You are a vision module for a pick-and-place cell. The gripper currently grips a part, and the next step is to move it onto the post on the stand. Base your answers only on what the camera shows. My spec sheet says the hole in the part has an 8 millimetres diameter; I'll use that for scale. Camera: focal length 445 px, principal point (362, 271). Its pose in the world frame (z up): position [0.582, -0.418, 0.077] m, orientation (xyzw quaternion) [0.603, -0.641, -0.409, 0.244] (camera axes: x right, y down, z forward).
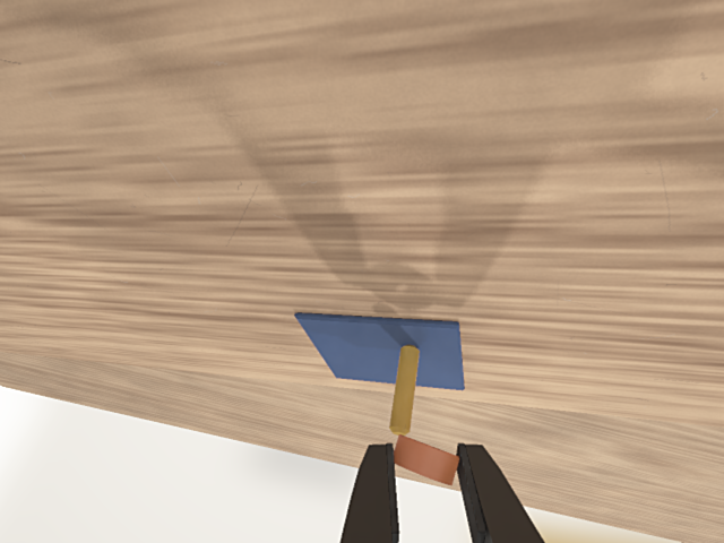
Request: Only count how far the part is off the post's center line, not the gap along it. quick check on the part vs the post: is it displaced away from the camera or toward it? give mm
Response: toward the camera, 9.4 mm
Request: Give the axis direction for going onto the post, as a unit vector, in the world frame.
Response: [0.00, 0.00, -1.00]
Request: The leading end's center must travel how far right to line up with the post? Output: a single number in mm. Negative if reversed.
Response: -10.3
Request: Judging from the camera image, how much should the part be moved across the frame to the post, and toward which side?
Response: 10.3 mm toward the left
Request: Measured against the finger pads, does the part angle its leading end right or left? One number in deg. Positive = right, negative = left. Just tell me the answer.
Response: 20
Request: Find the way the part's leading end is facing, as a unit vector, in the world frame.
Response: [0.22, -0.21, -0.95]
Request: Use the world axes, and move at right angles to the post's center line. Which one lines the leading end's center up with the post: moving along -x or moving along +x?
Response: -x
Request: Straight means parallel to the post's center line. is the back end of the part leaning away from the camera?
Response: yes
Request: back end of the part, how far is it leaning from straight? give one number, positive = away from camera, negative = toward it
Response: +14°
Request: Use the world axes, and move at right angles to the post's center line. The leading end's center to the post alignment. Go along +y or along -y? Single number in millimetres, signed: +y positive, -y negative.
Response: 11.2
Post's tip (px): (398, 433)
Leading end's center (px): (429, 445)
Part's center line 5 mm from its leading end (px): (424, 460)
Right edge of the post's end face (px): (405, 435)
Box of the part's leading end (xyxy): [399, 433, 459, 456]
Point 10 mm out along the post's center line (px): (394, 464)
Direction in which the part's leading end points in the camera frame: [0.34, -0.89, 0.30]
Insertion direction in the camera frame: [0.18, -0.82, 0.55]
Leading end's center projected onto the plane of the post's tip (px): (430, 431)
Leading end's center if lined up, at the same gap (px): (397, 446)
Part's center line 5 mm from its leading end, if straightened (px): (427, 461)
